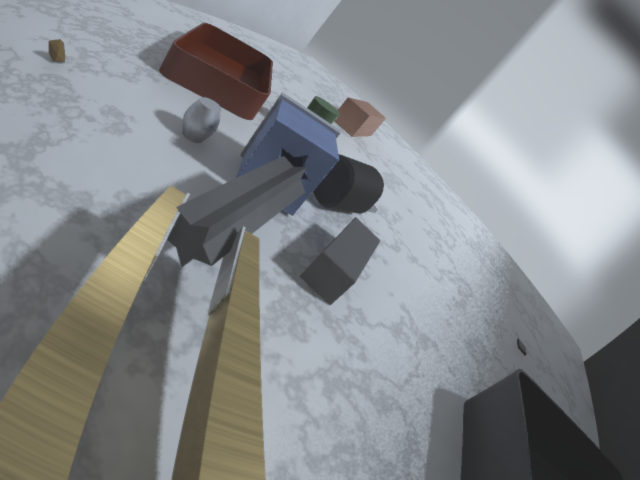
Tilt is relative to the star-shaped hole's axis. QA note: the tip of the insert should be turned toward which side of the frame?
Left
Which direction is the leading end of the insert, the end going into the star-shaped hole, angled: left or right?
right
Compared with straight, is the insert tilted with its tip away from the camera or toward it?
It's tilted with its tip away from the camera.
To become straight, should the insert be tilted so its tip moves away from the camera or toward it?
It should be tilted so its tip moves toward the camera.
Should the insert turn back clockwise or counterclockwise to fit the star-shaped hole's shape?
counterclockwise
